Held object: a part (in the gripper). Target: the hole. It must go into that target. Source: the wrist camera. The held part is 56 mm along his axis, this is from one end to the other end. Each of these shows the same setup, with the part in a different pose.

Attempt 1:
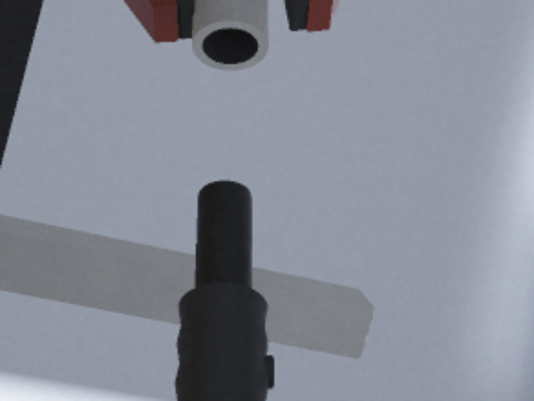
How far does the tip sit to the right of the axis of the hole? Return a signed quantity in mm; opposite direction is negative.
-0.4

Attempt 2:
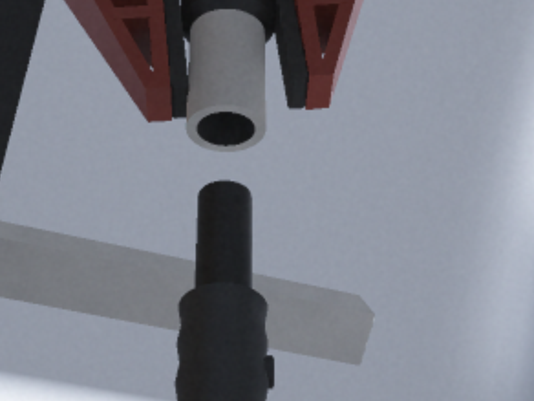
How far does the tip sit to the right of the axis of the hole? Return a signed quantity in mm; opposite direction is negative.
0.0

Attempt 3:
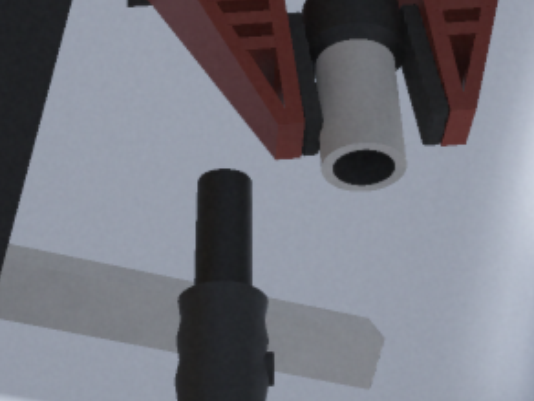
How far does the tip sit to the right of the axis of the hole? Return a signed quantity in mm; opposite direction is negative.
-17.2

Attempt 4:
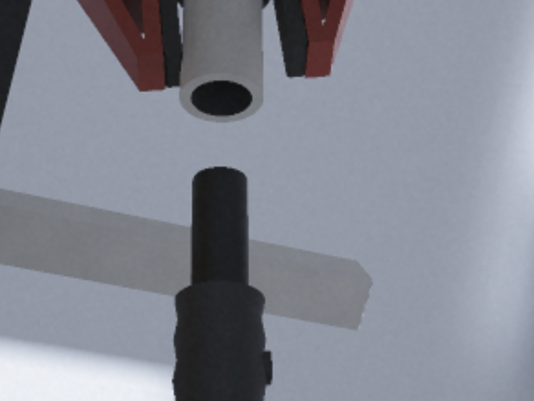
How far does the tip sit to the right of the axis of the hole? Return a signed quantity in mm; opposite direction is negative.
0.0

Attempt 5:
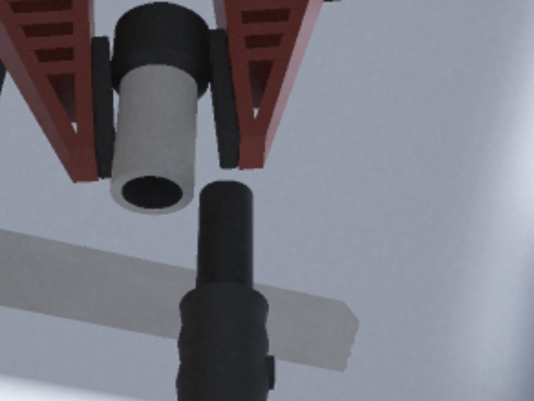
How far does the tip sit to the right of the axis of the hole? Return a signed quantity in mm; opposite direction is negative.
+9.4

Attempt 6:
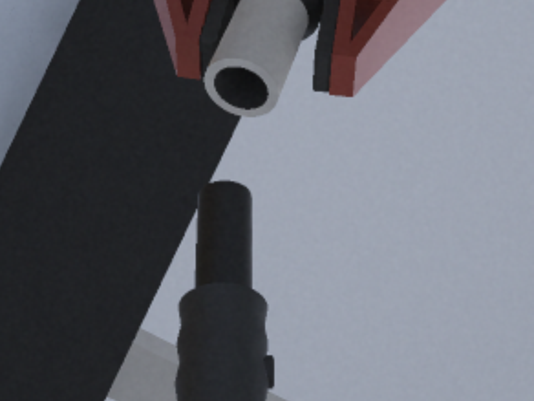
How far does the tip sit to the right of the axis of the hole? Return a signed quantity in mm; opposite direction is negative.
+3.5

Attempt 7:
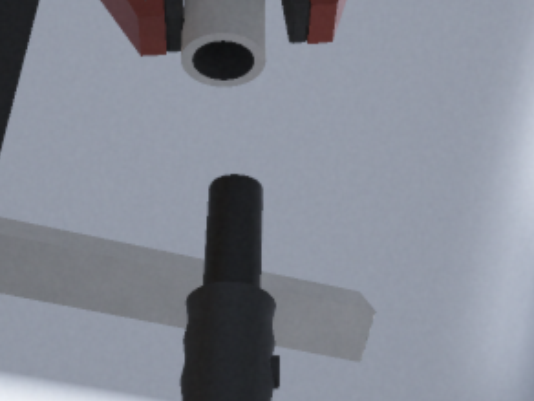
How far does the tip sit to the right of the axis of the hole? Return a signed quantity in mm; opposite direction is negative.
+1.8

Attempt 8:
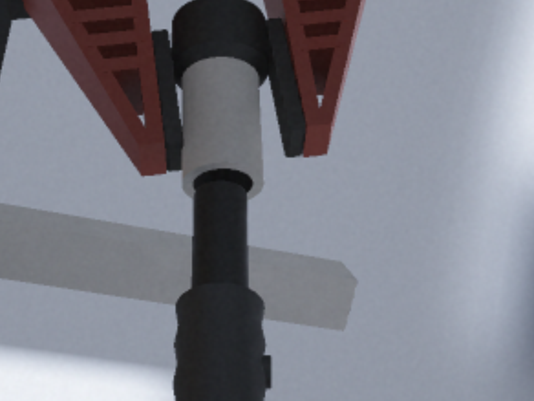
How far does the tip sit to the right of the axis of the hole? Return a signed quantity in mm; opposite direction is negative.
-0.3
